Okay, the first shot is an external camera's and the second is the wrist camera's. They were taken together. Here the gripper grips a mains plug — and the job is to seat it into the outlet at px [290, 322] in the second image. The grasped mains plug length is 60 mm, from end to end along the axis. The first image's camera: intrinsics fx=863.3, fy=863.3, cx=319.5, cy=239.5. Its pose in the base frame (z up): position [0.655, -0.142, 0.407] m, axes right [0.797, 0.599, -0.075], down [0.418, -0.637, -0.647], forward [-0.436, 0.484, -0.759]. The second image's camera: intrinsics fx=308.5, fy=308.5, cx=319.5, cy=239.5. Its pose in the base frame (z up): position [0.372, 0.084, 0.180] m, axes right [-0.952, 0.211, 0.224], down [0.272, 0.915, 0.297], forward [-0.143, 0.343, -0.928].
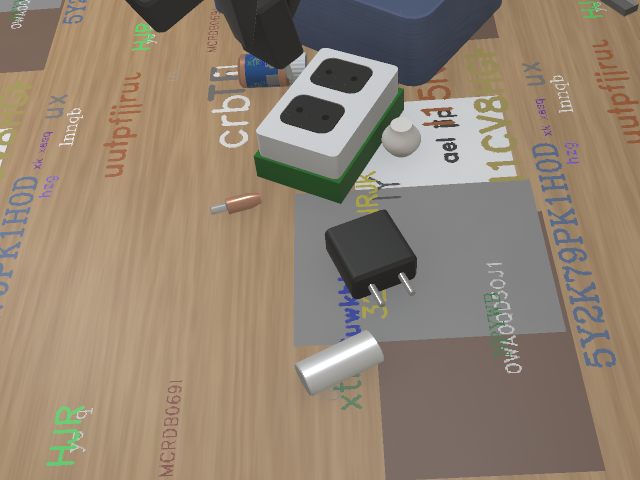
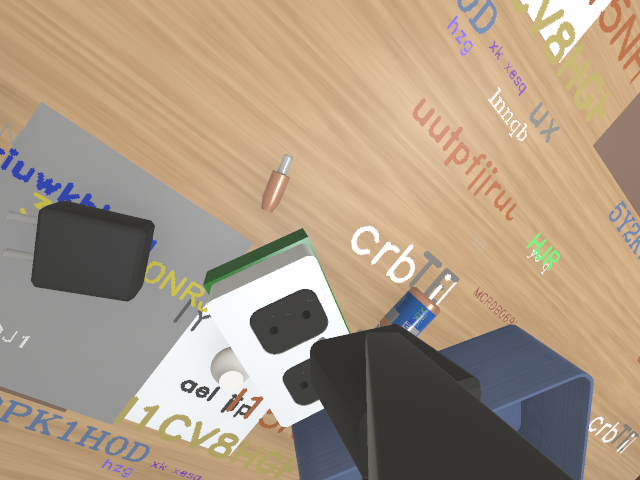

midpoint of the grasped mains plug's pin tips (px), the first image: (281, 71)
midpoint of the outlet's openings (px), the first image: (312, 113)
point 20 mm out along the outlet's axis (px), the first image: (309, 89)
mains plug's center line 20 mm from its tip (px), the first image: (271, 46)
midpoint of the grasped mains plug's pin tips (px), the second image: (341, 337)
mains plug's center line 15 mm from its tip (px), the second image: (356, 352)
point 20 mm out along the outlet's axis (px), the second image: (295, 345)
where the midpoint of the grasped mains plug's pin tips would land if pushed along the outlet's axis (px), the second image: (327, 308)
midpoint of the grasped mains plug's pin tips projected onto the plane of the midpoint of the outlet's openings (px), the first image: (285, 103)
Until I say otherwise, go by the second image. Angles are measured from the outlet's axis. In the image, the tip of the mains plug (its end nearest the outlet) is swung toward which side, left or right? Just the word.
left
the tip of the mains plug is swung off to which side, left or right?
left
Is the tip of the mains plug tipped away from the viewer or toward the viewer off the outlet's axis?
away
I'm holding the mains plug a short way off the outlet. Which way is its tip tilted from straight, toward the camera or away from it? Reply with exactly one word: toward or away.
away
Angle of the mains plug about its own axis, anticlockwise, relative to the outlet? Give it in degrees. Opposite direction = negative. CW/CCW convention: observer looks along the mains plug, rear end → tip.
-22
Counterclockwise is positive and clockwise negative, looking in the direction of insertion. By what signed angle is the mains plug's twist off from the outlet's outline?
-22°
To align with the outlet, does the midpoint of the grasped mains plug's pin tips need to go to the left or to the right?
left
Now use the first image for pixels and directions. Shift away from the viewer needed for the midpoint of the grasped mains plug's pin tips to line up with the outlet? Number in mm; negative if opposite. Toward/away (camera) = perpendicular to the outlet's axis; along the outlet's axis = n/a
-13.1
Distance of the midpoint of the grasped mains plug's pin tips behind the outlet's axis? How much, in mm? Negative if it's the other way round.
13.1
